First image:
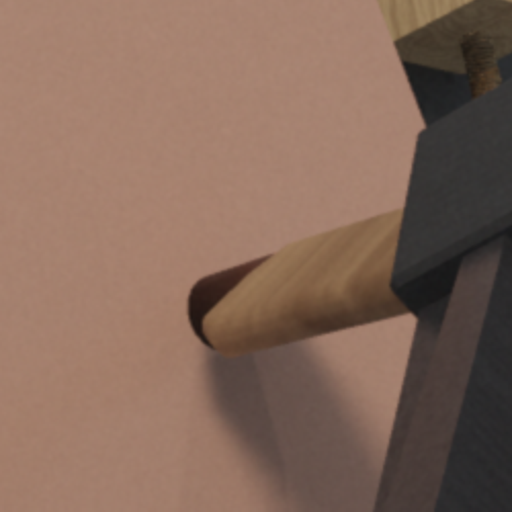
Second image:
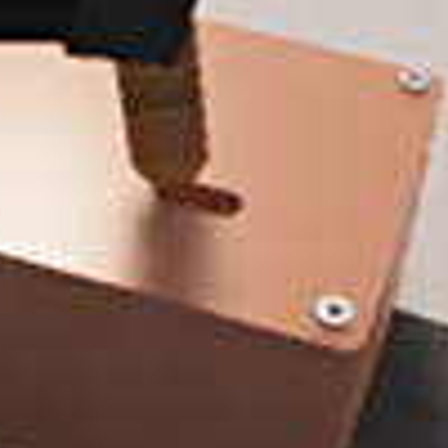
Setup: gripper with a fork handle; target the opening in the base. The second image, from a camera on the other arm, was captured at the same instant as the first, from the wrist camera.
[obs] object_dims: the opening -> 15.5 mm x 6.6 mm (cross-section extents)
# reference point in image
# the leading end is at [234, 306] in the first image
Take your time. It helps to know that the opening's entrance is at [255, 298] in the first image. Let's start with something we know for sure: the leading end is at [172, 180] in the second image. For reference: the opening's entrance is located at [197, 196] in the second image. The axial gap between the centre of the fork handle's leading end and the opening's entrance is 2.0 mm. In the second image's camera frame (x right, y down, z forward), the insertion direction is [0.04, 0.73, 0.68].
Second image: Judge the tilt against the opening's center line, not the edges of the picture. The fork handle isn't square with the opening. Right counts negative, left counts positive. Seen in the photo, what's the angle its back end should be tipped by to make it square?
-7.8°

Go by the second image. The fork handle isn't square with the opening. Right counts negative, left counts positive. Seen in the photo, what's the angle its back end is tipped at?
7.8°

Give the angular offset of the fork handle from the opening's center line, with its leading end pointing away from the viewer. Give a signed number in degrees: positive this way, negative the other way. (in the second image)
2.9

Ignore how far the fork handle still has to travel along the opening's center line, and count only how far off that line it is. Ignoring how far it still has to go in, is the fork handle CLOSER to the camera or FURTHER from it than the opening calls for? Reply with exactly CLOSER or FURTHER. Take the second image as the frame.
FURTHER

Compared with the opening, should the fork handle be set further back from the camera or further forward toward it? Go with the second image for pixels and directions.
Further forward

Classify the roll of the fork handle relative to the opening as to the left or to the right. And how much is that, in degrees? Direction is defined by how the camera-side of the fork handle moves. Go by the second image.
Right, 21.6°

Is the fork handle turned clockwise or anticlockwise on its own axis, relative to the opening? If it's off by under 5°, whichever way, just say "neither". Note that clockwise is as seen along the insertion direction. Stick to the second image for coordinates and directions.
Anticlockwise
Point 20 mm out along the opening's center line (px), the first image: [422, 226]
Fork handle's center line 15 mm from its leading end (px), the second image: [163, 108]
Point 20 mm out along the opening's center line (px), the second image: [205, 97]
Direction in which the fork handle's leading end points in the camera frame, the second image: [0.18, 0.70, 0.69]
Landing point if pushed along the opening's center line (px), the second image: [171, 189]
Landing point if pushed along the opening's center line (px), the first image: [218, 312]

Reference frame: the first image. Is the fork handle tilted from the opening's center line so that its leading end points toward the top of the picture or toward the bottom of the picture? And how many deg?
Up, 4.7°
